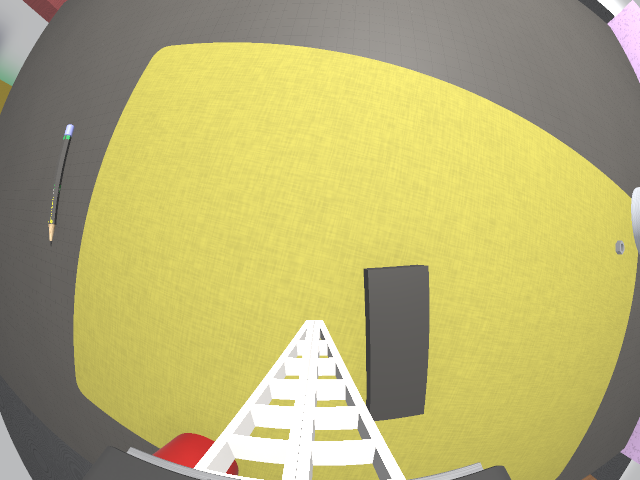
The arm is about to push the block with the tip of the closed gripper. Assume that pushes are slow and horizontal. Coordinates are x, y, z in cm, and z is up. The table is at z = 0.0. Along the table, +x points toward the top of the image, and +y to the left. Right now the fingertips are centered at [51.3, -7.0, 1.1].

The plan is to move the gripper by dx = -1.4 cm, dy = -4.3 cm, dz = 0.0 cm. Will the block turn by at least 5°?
No

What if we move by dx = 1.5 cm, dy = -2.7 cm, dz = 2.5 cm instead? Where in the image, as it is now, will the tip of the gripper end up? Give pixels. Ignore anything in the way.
[368, 306]

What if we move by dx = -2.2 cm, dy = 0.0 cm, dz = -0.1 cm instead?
[315, 358]
